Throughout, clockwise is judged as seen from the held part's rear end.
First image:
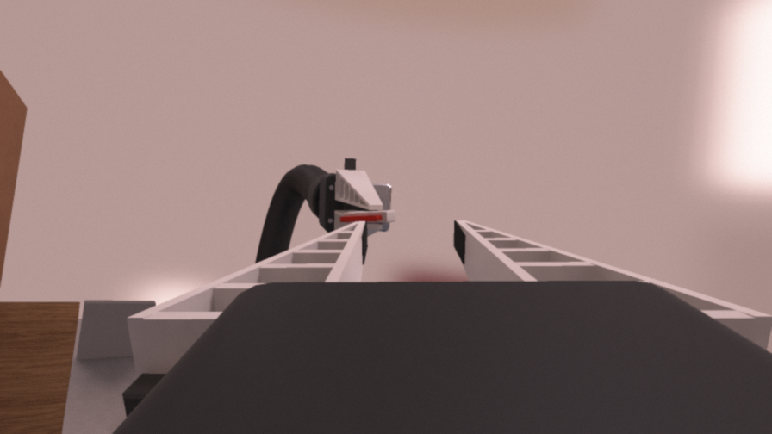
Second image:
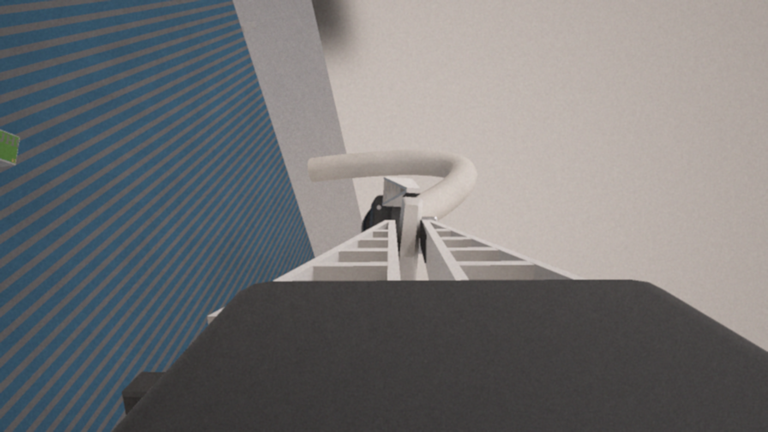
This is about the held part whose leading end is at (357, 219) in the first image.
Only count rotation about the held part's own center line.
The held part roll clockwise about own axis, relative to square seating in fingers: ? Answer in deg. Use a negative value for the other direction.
7
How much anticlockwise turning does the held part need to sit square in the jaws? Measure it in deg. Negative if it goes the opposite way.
7
